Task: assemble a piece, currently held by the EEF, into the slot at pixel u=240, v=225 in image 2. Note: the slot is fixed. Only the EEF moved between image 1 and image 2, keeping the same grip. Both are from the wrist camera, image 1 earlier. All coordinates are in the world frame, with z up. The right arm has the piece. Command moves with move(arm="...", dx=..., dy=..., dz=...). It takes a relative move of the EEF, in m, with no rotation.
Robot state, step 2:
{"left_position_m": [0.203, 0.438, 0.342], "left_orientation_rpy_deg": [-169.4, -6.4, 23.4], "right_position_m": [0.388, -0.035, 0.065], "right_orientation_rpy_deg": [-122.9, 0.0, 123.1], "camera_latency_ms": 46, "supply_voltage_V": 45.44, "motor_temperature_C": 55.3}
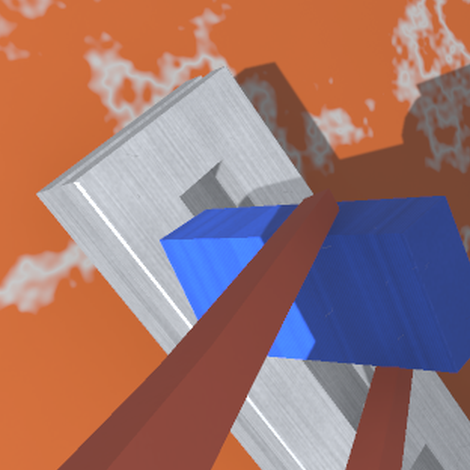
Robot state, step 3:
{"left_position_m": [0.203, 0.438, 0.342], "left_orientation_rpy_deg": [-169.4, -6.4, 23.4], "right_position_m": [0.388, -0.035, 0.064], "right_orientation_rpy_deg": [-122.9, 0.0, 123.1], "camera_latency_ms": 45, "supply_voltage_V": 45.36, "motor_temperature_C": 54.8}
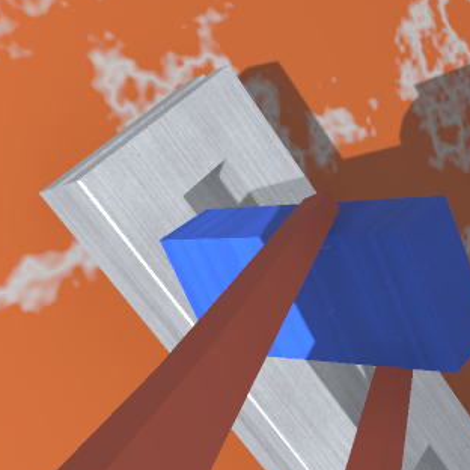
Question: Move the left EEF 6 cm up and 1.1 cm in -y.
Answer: move(arm="left", dx=0.000, dy=-0.011, dz=0.060)
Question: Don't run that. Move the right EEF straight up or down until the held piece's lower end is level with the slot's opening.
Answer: move(arm="right", dx=0.000, dy=0.000, dz=-0.010)
